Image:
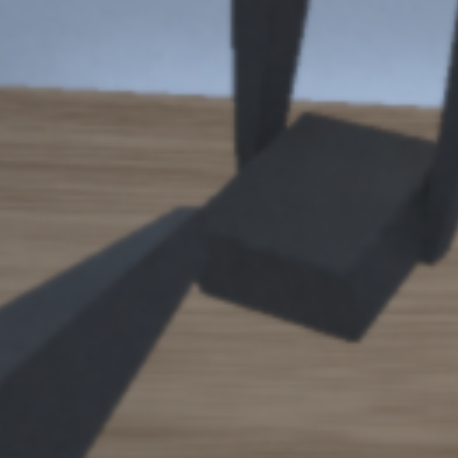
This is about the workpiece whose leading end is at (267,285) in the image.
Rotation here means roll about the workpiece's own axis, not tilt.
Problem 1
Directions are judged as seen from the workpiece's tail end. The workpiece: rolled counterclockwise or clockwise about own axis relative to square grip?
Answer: clockwise
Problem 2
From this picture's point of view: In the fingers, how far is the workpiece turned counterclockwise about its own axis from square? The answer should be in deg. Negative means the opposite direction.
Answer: +5
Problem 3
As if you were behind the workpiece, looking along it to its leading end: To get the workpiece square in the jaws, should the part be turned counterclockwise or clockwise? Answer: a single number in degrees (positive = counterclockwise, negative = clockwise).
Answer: +5
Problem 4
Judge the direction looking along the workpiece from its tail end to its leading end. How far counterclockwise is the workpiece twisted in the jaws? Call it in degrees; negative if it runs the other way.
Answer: -5
